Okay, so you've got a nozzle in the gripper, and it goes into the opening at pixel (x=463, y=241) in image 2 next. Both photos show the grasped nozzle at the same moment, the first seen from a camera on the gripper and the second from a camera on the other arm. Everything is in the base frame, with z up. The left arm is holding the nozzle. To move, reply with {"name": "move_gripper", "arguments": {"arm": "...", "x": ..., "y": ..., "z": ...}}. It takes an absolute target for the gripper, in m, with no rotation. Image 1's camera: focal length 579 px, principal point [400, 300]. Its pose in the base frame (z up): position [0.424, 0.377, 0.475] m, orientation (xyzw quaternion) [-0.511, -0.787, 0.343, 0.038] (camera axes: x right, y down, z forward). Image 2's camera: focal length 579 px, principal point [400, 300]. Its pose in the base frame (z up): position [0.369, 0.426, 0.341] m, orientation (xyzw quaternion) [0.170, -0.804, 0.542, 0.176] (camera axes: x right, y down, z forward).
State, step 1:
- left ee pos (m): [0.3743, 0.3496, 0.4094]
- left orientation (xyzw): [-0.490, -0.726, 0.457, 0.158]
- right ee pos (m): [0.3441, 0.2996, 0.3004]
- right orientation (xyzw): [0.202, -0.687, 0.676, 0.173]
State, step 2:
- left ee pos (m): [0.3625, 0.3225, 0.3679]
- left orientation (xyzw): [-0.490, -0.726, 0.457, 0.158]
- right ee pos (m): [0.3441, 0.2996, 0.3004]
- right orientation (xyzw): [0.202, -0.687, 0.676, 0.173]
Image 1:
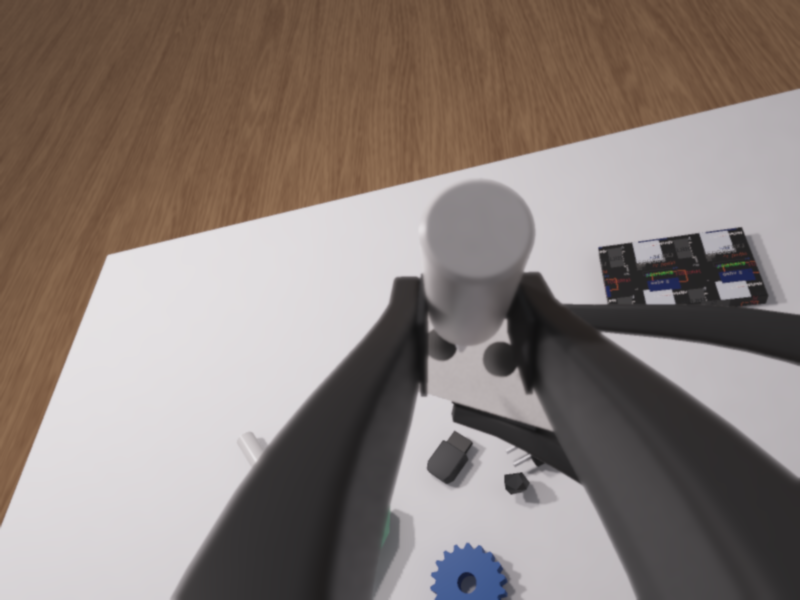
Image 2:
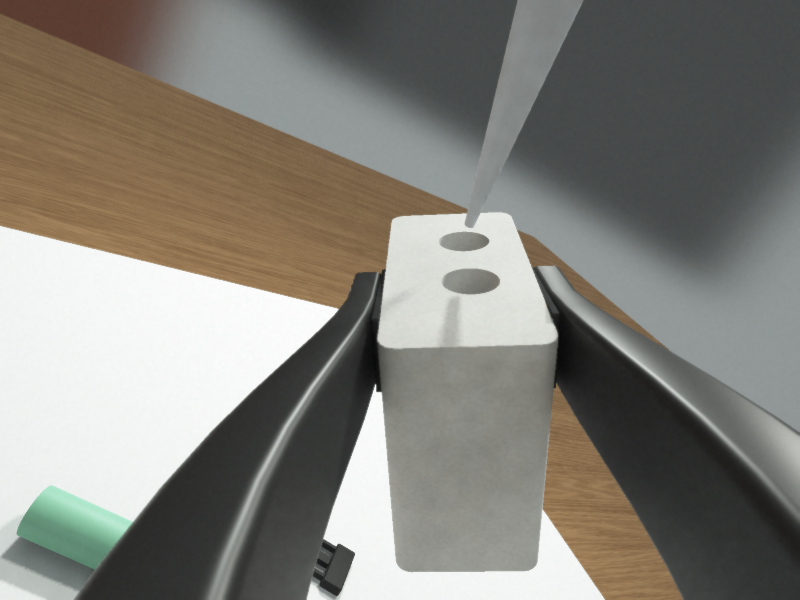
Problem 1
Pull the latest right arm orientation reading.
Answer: [0.202, -0.687, 0.676, 0.173]
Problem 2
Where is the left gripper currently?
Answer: [0.3625, 0.3225, 0.3679]
